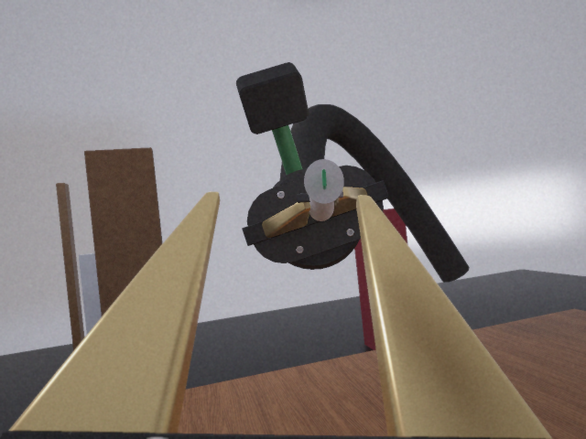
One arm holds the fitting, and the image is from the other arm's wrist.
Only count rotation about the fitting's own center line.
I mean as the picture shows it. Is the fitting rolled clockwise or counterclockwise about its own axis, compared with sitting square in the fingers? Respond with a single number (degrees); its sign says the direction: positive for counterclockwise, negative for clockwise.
-15

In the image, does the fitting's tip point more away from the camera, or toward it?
toward

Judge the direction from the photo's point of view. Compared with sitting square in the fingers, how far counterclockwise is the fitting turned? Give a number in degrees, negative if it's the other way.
-15
